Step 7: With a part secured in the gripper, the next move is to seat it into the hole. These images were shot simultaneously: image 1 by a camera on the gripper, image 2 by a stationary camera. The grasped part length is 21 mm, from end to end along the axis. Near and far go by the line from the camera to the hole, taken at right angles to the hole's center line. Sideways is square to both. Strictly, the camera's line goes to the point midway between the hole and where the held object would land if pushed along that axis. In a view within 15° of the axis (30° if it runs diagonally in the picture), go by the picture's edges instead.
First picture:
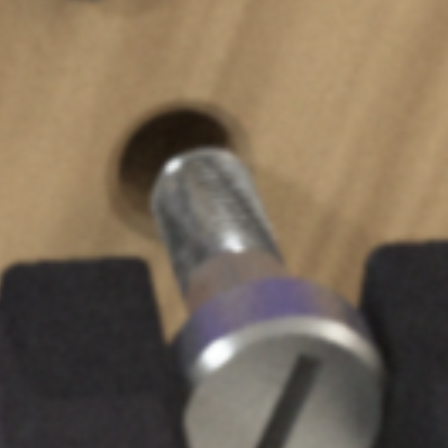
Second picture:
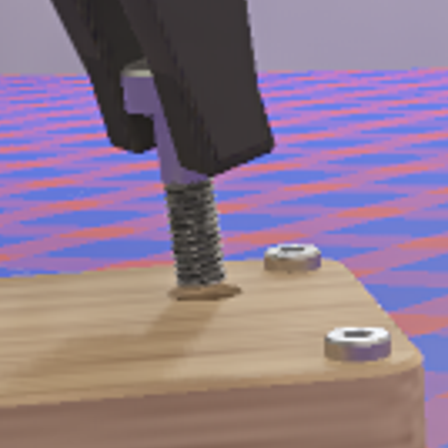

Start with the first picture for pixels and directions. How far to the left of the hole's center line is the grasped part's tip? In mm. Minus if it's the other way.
-1
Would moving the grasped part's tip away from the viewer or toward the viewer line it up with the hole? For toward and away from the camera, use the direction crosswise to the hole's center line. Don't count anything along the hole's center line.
Toward
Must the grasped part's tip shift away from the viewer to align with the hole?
No
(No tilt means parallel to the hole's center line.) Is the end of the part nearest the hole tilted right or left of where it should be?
right
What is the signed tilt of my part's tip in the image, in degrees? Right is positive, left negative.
3°
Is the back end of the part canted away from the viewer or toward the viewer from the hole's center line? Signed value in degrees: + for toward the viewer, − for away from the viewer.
-4
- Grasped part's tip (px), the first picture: (202, 194)
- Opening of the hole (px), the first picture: (179, 172)
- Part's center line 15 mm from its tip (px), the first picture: (257, 351)
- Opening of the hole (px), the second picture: (204, 292)
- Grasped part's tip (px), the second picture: (201, 282)
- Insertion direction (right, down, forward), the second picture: [0.04, 0.99, 0.15]
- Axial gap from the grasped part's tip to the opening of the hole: 1 mm
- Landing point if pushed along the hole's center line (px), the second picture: (202, 295)
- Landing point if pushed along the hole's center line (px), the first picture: (197, 184)
